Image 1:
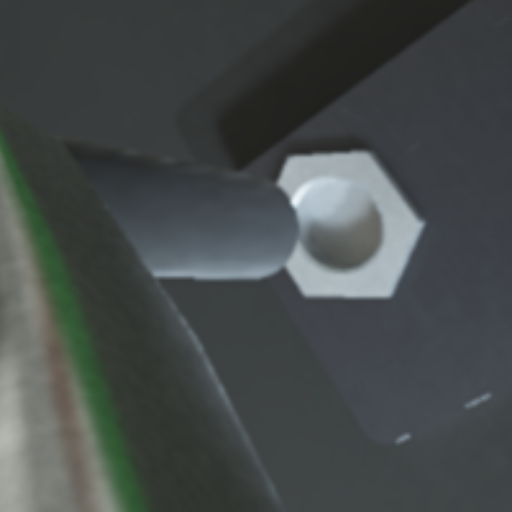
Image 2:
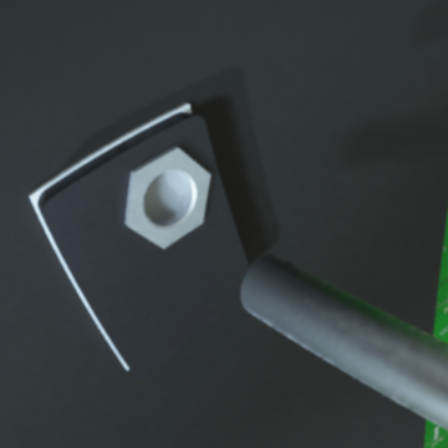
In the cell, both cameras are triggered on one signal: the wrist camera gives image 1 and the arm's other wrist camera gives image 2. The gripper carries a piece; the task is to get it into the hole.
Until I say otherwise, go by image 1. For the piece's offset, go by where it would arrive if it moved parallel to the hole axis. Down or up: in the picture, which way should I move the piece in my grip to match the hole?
down
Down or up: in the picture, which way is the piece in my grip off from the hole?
up
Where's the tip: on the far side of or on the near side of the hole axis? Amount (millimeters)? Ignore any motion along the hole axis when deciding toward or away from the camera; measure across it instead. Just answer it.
Near side, 11.5 mm
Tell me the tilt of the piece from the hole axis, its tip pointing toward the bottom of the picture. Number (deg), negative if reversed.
+7
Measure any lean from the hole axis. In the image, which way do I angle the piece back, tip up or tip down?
Tip up
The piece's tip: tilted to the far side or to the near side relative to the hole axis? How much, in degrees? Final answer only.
Far side, 3 degrees
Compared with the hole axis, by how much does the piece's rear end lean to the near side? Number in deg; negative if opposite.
+3
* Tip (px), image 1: (249, 225)
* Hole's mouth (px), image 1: (335, 224)
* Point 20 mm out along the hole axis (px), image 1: (304, 231)
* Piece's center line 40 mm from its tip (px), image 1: (146, 214)
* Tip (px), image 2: (264, 284)
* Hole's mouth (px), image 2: (169, 199)
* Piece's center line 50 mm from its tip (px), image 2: (385, 353)
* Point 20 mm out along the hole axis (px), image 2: (188, 211)
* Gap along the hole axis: 70.6 mm
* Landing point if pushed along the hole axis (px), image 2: (177, 225)
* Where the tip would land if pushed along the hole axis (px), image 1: (375, 202)
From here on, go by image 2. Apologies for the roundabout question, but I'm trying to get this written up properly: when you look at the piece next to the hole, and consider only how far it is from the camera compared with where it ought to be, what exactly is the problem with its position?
It's too far from the camera
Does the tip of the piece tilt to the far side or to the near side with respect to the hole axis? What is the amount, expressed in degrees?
Near side, 7 degrees
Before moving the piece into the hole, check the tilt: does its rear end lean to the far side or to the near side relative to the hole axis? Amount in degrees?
Far side, 7 degrees
